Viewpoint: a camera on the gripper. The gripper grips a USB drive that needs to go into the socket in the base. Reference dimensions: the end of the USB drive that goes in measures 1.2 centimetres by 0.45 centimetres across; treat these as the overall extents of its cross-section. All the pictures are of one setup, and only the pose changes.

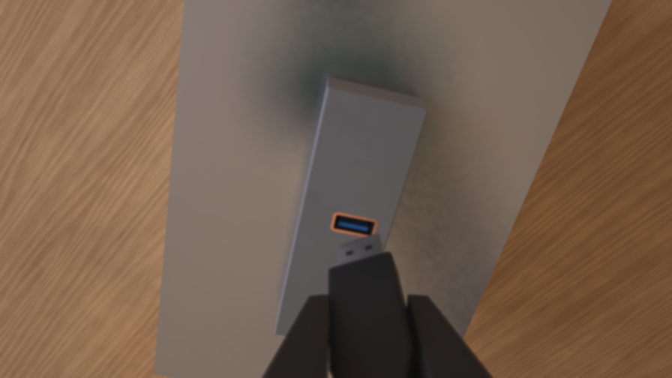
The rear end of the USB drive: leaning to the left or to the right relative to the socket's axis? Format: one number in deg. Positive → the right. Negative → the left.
1

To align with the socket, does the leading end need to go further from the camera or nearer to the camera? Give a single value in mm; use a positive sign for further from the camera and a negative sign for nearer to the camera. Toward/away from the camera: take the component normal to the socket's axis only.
5

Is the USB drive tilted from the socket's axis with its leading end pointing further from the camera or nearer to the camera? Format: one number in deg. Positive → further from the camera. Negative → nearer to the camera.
-2
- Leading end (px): (360, 245)

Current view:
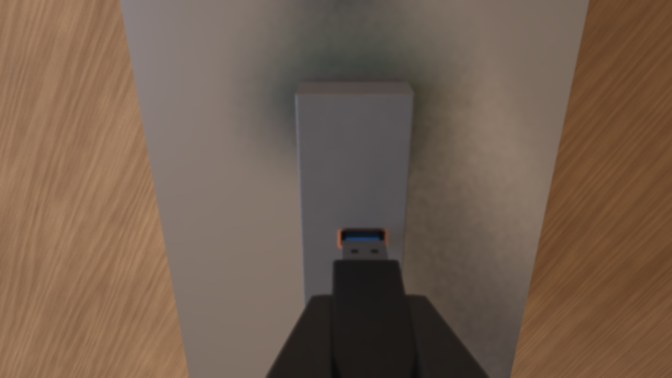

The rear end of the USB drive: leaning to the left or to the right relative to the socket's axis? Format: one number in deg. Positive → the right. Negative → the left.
0

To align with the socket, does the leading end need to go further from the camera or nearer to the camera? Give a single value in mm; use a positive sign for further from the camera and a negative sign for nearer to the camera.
0

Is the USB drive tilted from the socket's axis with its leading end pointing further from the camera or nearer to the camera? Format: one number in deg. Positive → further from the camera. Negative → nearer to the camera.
0
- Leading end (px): (363, 246)

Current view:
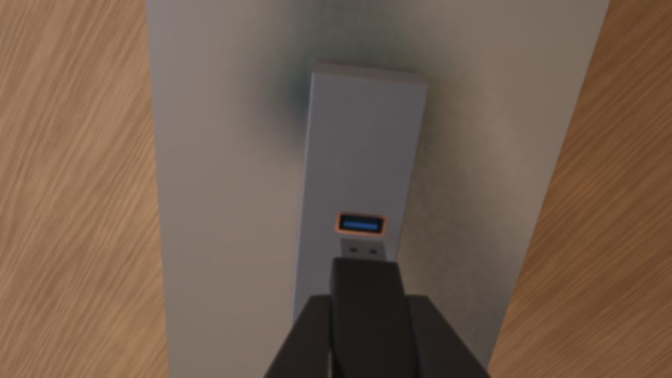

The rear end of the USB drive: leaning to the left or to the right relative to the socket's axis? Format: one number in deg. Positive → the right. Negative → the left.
1

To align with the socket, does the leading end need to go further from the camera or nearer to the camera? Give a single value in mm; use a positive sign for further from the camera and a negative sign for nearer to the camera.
-3

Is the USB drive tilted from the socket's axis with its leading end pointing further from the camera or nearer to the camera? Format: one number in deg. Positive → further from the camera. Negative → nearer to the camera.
0
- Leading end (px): (360, 246)

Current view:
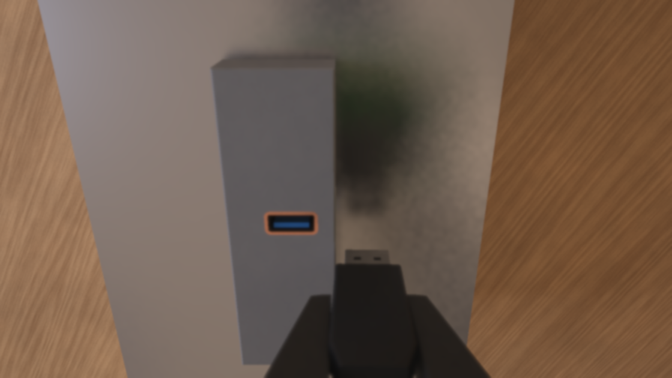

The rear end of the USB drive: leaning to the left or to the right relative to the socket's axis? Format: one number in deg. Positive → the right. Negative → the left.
-2

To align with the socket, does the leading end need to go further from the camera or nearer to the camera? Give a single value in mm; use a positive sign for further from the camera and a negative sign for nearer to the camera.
-9

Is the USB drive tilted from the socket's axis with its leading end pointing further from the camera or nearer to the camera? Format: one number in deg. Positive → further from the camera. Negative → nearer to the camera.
6
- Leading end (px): (366, 256)

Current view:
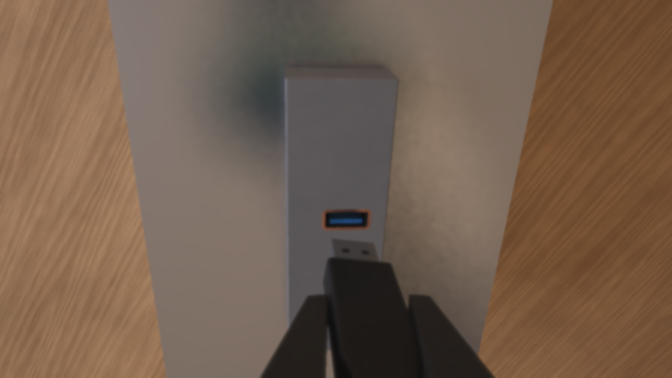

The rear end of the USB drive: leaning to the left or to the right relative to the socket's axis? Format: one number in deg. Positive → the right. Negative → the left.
0

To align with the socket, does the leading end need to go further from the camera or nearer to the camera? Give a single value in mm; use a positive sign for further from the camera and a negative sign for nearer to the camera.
-3

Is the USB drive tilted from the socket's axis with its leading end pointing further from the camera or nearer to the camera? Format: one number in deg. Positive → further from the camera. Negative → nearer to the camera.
0
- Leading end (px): (351, 247)

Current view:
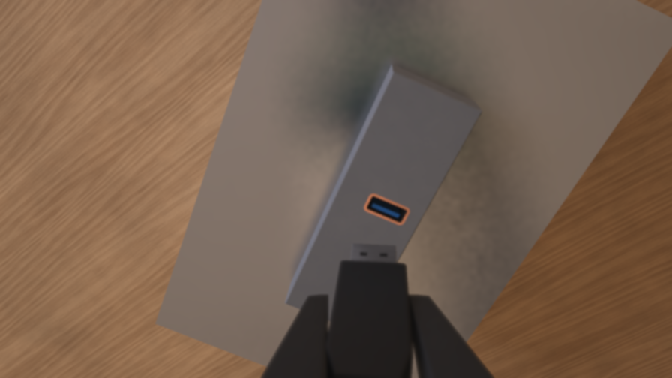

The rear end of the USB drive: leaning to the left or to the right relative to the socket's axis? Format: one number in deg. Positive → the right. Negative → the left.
-1

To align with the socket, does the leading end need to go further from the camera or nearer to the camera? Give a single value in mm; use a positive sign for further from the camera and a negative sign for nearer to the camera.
0

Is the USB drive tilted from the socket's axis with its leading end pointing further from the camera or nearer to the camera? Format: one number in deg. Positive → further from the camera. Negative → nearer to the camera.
1
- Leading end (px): (373, 251)

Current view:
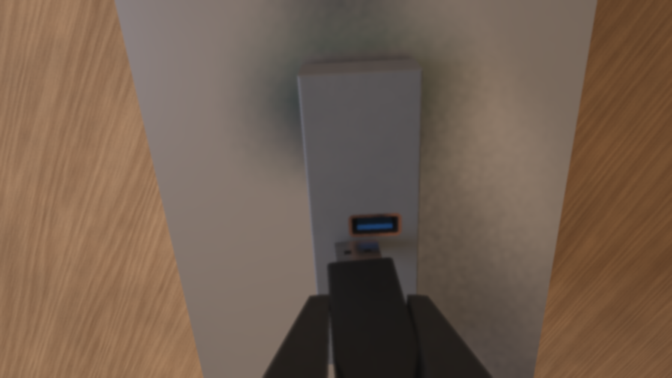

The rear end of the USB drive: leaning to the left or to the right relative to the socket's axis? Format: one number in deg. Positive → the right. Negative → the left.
3

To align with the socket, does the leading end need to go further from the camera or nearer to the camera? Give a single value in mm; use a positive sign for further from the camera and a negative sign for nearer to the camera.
-6
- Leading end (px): (356, 247)

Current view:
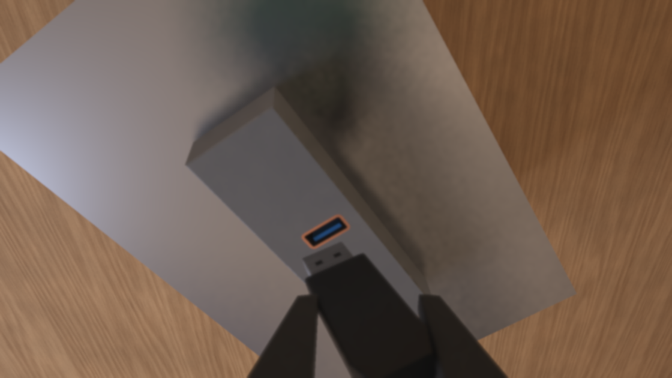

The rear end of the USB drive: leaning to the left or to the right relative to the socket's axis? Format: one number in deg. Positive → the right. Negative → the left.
15

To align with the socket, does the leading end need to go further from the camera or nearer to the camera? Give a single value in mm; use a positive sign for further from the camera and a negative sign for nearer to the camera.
2

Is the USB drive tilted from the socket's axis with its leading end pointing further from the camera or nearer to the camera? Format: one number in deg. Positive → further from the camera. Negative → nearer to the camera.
12
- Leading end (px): (324, 256)
